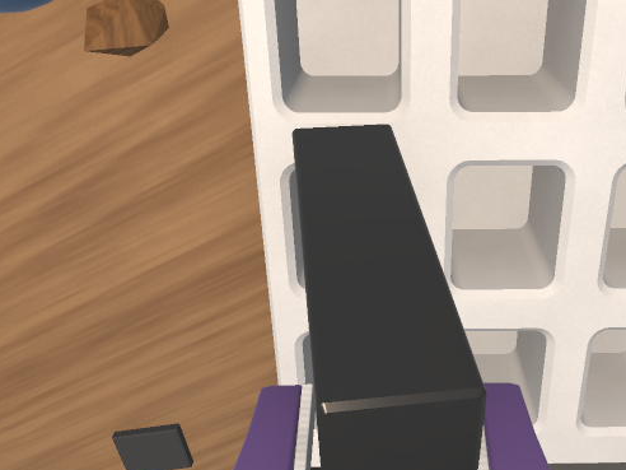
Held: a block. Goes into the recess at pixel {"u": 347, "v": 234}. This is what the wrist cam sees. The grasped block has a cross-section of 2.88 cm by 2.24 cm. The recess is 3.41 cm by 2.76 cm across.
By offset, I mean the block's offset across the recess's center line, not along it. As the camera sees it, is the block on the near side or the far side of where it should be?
the near side
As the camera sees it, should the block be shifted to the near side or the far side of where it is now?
the far side
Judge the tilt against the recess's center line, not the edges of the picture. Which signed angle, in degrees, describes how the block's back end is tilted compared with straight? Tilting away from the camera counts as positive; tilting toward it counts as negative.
+6°
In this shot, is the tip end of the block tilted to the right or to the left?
It's tilted to the left.
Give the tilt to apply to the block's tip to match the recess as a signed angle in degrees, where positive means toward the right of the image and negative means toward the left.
+9°
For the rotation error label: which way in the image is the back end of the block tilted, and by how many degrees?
Right, 9°
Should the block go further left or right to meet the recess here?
right
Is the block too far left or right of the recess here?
left
